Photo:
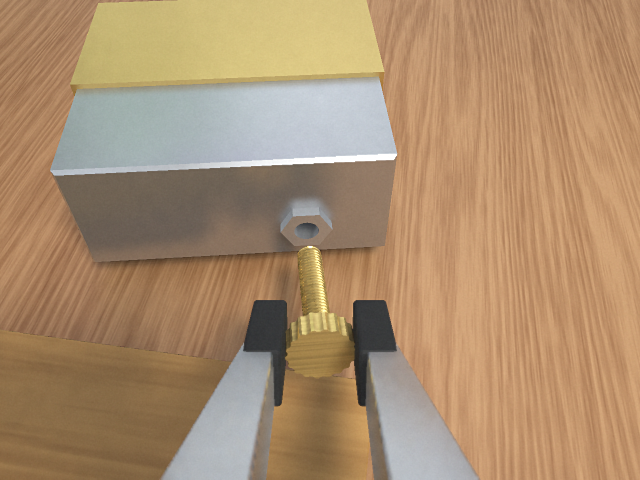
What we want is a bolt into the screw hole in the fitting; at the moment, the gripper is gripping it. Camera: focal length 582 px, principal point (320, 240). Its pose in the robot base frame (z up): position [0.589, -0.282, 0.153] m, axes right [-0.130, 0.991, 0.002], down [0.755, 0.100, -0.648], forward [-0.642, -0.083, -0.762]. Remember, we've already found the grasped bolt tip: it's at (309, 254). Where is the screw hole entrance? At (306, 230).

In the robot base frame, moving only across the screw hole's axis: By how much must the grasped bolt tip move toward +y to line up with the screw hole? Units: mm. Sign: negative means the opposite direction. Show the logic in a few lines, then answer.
Move to the right ≈ -0.2 mm, along [-0.20, 0.98, 0.04]
Move further from the camera ≈ 6.9 mm, along [-0.01, 0.03, -1.00]
y: -0.2 × 0.98 + 6.9 × 0.03 = 0.0 mm
=> 0.0
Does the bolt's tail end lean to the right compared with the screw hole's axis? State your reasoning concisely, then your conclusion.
Tip at (309, 254)
30 mm back along its center line: (320, 348)
If it were straight, that would be at (317, 366)
The difference has a component of 3.9 px to the right
At about 4.86 px/mm, that's 3.9 / 4.86 = 0.8 mm
Its tail end leans asin(0.8 / 30) = 2° that way, so its tip points to the left
=> yes
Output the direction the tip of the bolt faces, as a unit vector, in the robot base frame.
[-0.95, -0.22, -0.21]
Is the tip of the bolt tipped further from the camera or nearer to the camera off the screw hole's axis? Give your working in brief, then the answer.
Tip at (309, 254)
30 mm back along its center line: (320, 348)
If it were straight, that would be at (317, 366)
The difference has a component of 14.7 px nearer to the camera
At about 2.4 px/mm, that's 14.7 / 2.4 = 6.1 mm
Its tail end leans asin(6.1 / 30) = 12° that way, so its tip points further from the camera
=> further
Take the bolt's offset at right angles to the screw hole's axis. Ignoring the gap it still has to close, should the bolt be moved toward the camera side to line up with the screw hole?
No
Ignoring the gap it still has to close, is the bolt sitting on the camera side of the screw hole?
Yes
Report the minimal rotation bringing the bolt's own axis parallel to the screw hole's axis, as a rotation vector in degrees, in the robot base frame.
[-2, 12, -1]
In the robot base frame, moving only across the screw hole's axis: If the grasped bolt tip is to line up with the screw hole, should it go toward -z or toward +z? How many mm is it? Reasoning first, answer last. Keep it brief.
Move to the right ≈ -0.2 mm, along [-0.20, 0.98, 0.04]
Move further from the camera ≈ 6.9 mm, along [-0.01, 0.03, -1.00]
z: -0.2 × 0.04 + 6.9 × -1.0 = -6.9 mm
=> -z, 6.9 mm
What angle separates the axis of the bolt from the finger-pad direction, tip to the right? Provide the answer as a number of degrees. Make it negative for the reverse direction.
-5
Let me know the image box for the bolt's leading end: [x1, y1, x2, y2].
[297, 245, 320, 264]
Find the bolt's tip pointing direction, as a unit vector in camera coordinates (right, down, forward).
[-0.09, -0.61, 0.79]
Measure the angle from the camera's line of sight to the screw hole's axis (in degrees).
49°
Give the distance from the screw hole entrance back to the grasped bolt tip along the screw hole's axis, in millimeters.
13.8 mm
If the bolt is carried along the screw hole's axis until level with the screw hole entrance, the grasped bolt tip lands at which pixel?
(305, 213)
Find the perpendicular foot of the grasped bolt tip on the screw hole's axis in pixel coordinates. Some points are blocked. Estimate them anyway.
(309, 272)
